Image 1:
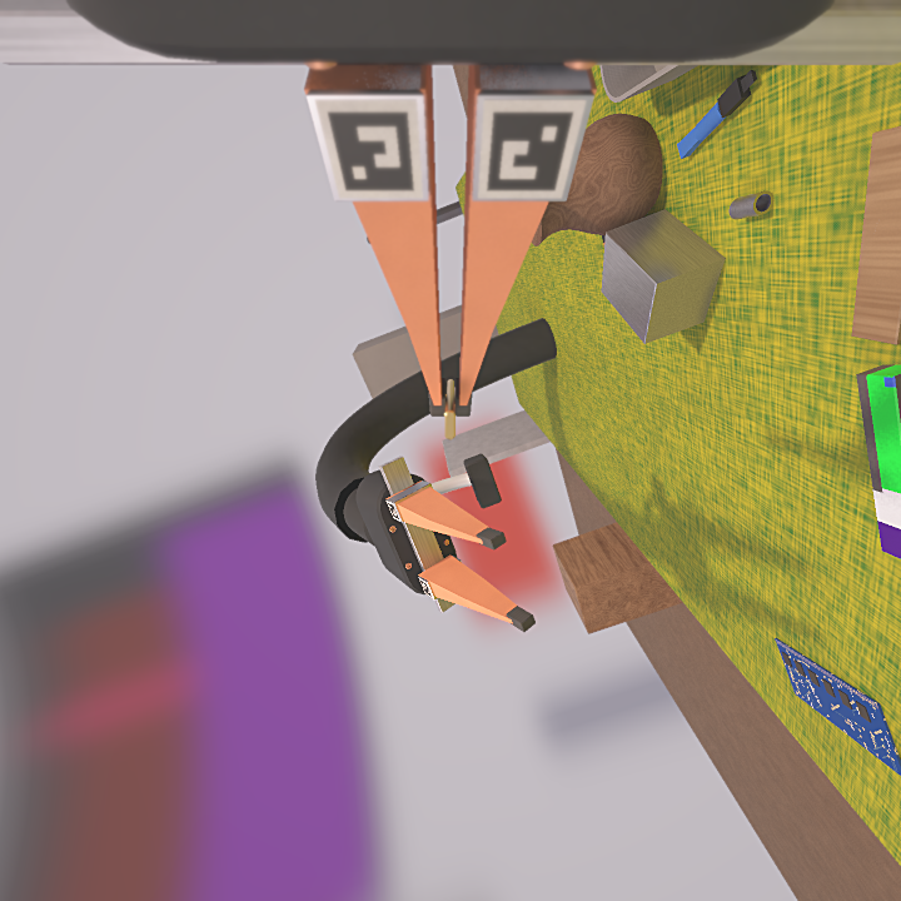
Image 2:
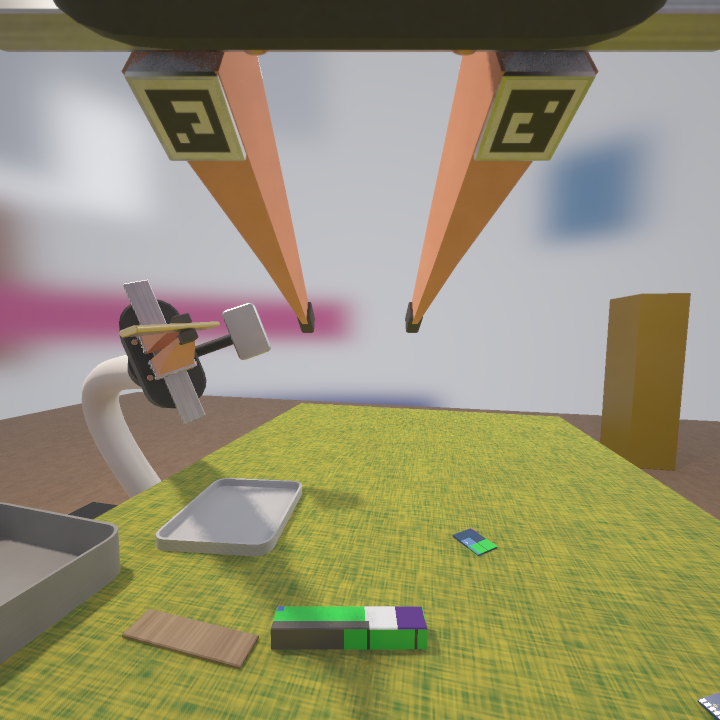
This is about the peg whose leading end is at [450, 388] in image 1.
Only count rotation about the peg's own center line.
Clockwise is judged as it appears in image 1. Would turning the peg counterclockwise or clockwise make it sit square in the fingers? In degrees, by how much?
0°
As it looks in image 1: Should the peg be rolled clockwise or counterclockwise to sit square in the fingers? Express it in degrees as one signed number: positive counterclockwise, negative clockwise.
0
